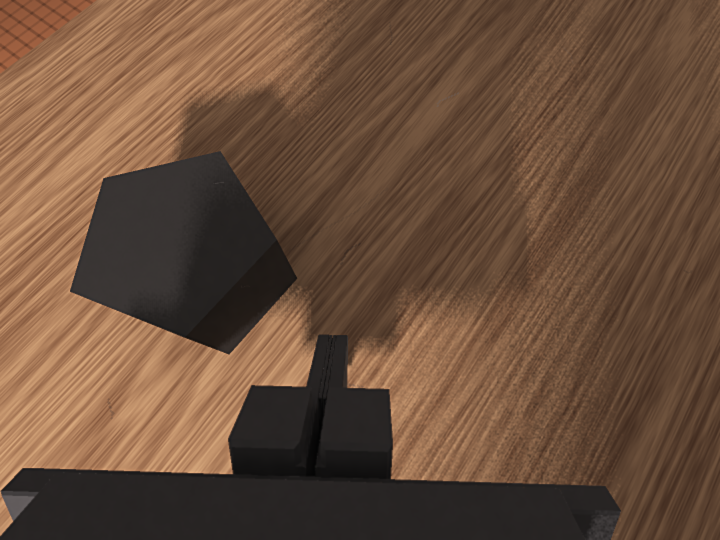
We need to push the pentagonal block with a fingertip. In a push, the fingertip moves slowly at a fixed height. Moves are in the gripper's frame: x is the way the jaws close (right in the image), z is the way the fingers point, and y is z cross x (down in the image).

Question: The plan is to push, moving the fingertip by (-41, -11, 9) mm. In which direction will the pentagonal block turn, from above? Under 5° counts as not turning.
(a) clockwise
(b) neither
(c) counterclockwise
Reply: a
